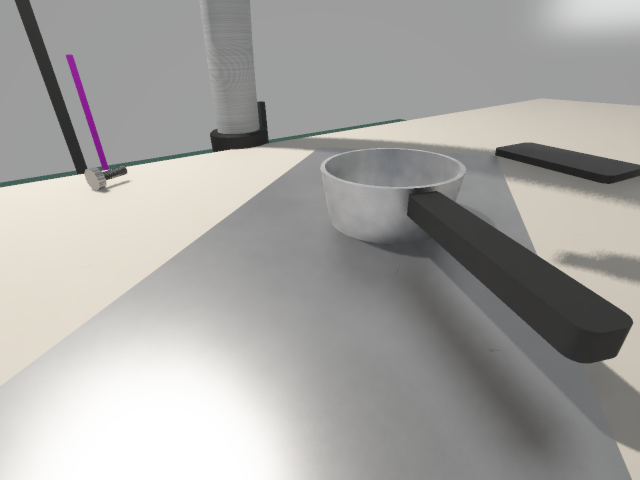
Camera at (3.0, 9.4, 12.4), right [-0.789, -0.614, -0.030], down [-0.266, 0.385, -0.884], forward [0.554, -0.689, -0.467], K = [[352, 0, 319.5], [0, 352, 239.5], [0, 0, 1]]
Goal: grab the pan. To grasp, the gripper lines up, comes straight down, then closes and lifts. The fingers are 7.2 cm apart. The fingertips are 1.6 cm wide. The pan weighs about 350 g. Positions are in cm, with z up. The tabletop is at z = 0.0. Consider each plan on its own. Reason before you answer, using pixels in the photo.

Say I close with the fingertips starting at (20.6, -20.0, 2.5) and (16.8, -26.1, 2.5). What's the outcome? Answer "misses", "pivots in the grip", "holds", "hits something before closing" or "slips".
Open fingertips: (365, 165) and (427, 156)
Their height above the table: 2.5 cm
Way in: clear.
Between the pads: nothing. They close 0.6 cm to the side of it.
Answer: misses

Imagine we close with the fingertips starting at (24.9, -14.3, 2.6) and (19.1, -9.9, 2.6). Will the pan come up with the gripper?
Open fingertips: (293, 172) and (312, 199)
Their height above the table: 2.6 cm
Way in: clear.
Between the pads: nothing. They close 0.2 cm to the side of it.
Answer: No.
